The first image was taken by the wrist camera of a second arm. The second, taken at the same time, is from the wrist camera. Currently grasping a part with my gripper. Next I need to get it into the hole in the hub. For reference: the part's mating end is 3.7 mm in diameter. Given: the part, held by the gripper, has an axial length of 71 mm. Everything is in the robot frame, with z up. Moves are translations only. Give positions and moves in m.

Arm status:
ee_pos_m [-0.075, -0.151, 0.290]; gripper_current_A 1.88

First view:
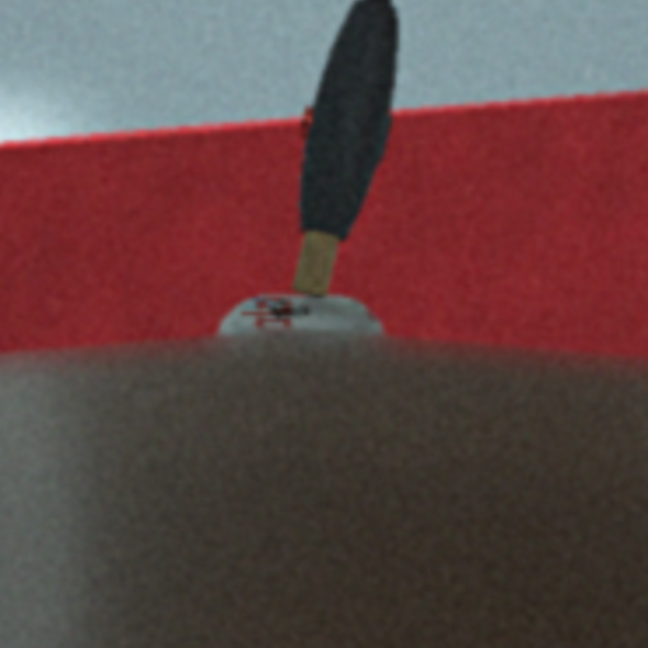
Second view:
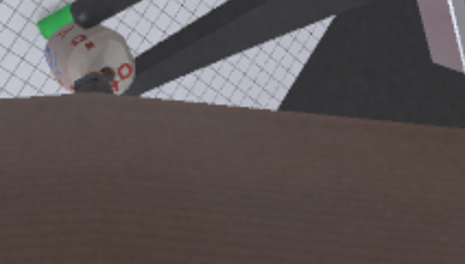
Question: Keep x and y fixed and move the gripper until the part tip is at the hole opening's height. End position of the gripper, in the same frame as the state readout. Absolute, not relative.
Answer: [-0.075, -0.151, 0.289]
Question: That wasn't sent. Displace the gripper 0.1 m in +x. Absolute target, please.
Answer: [0.025, -0.151, 0.290]
